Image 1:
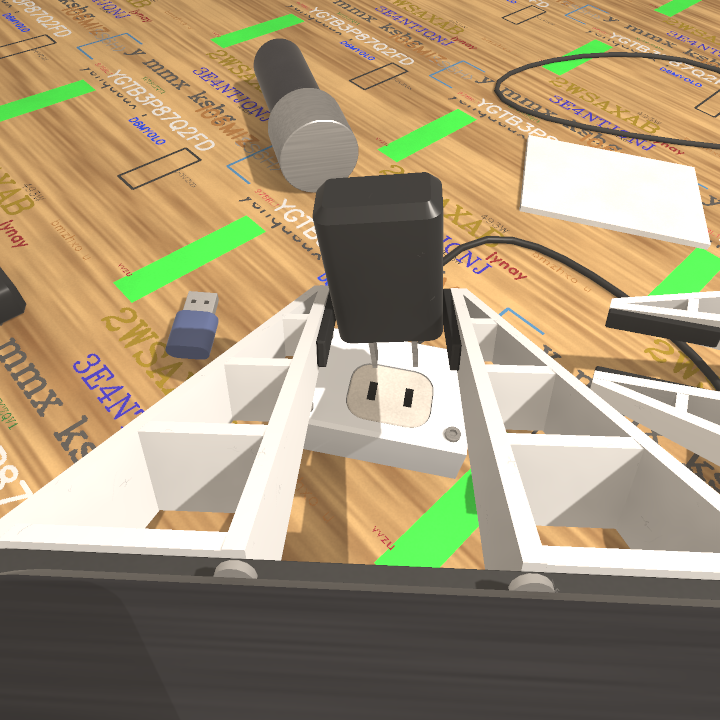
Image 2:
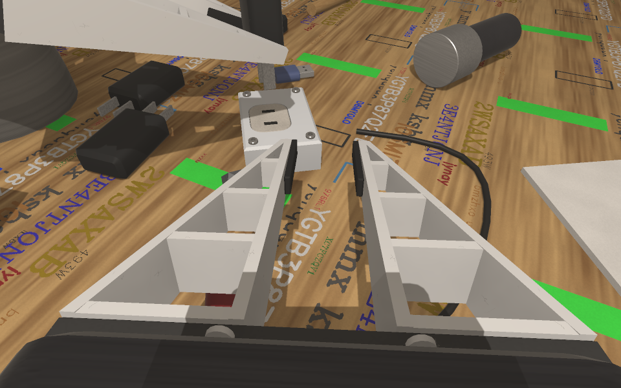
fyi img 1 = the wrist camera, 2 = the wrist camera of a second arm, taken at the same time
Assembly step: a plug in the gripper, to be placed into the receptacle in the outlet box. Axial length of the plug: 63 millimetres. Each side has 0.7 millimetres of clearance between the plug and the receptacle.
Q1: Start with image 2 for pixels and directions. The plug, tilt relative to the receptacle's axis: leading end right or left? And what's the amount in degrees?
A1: 2° right
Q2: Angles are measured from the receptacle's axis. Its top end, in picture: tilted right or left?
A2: left
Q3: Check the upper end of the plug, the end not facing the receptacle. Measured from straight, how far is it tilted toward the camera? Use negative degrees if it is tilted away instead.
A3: -10°
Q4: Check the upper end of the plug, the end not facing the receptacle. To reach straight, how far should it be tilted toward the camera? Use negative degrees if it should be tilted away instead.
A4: 10°
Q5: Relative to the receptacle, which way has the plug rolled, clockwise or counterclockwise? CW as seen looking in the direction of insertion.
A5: counterclockwise
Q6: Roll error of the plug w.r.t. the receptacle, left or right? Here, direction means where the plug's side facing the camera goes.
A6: right
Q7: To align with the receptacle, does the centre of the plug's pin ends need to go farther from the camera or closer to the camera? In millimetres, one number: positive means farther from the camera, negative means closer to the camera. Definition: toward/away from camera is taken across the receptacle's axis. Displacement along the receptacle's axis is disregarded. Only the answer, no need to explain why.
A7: -0.5
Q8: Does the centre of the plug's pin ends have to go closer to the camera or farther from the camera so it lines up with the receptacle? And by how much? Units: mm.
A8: 0.5 mm closer
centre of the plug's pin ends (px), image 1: (395, 360)
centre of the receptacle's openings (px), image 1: (390, 394)
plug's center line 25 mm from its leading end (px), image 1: (389, 306)
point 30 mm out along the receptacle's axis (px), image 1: (401, 340)
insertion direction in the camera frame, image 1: [-0.07, 0.59, 0.81]
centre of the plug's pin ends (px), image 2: (267, 85)
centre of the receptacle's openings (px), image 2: (269, 117)
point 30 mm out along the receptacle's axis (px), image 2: (266, 68)
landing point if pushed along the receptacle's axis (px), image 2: (269, 116)
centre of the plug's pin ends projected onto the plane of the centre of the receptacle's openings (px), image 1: (388, 394)
